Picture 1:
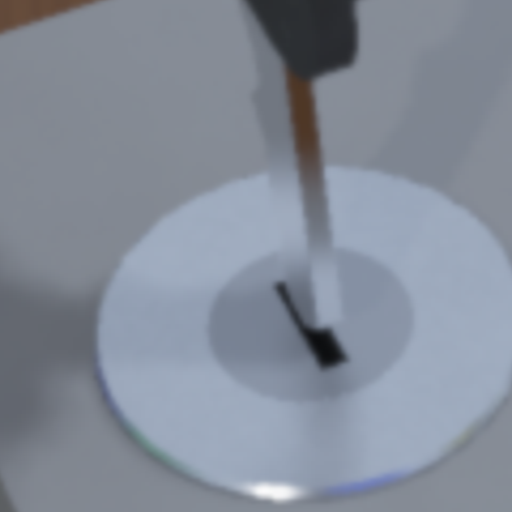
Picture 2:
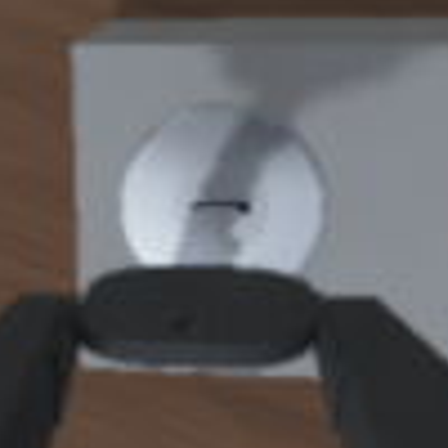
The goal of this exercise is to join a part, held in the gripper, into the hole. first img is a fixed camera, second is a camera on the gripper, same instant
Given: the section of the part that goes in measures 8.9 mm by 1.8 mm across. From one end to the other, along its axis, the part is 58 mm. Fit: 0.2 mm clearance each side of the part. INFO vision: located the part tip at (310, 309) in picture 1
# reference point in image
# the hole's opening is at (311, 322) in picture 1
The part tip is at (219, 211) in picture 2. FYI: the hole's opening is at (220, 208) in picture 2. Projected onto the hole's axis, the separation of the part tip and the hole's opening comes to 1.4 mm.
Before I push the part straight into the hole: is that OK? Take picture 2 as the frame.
Yes. It's lined up and straight, so guide it straight in.
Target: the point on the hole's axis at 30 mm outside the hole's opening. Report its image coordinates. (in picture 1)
(271, 29)
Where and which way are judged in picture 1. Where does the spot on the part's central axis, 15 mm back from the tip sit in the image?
(291, 167)
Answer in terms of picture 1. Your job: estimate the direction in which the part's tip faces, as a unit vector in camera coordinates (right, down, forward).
[-0.02, 0.62, 0.78]
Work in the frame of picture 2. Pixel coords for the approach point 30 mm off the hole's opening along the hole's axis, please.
(205, 268)
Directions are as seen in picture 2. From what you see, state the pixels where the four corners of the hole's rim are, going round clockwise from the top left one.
(190, 200), (250, 201), (250, 215), (190, 214)
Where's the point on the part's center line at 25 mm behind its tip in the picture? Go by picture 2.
(208, 260)
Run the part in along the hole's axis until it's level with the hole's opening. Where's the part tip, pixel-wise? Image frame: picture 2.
(220, 208)
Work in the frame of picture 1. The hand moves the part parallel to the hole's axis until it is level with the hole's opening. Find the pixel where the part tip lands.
(312, 321)
